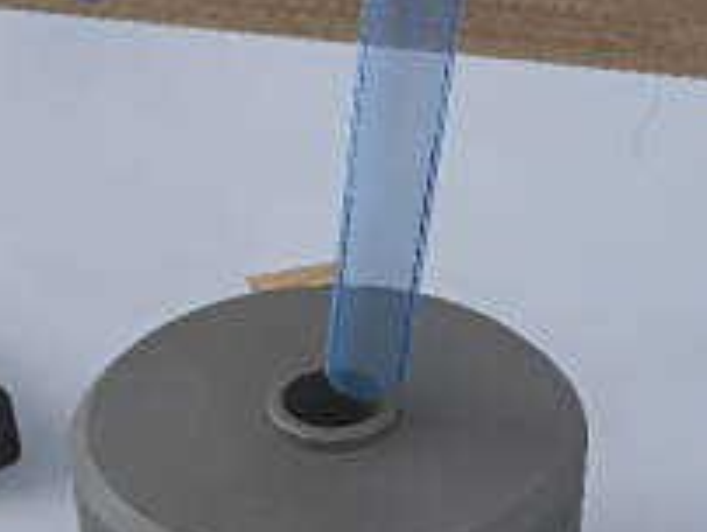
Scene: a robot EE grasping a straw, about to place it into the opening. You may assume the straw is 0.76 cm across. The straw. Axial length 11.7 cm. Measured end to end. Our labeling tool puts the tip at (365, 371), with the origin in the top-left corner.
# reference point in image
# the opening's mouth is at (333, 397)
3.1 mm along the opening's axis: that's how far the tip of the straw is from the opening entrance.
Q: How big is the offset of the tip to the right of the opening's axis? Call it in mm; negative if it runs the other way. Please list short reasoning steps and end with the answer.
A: Tip at (365, 371), opening at (333, 397)
Gap along the axis ≈ 3.1 mm
Pushed straight in, it lands at (366, 399)
Its miss has a component of 32.6 px right
Scale that way ≈ 10.61 px/mm
Offset = 32.6 / 10.61 = 3.1 mm
Final answer: 3.1

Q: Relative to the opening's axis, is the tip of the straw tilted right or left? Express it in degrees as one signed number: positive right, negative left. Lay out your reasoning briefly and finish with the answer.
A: Tip at (365, 371)
30 mm back along its center line: (400, 104)
If it were straight, that would be at (361, 66)
The difference has a component of 37.3 px right
At about 12.3 px/mm, that's 37.3 / 12.3 = 3.0 mm
Its back end leans asin(3.0 / 30) = 6° that way, so its tip points left
Final answer: -6

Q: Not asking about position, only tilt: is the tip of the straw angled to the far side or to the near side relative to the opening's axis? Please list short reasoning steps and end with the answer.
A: If it were straight, the straw would be seen about 57° from end-on
It's seen about 46° from end-on
Its back end leans 57 - 46 = 11° to the near side, so its tip points to the far side
Final answer: far side
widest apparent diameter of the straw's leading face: 81 px
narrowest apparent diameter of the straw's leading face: 57 px
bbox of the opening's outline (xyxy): [281, 368, 386, 428]
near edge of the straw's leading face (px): (365, 400)
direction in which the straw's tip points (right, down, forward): [-0.09, 0.63, 0.77]
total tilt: 13 degrees
